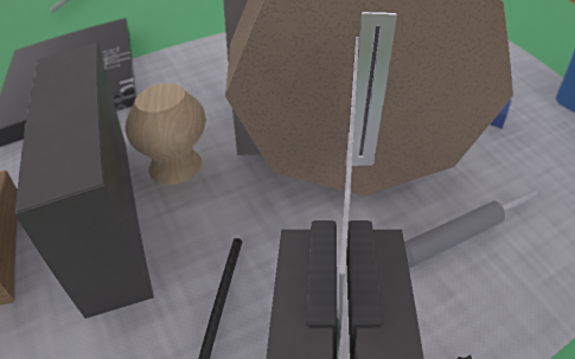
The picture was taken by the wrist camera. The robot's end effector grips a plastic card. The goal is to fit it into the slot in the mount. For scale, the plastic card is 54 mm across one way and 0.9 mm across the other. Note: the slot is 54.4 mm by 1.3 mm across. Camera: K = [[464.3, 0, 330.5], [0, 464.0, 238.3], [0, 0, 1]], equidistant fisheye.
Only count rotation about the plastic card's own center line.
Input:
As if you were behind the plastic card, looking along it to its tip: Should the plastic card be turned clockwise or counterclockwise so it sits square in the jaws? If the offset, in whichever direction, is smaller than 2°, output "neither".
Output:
neither
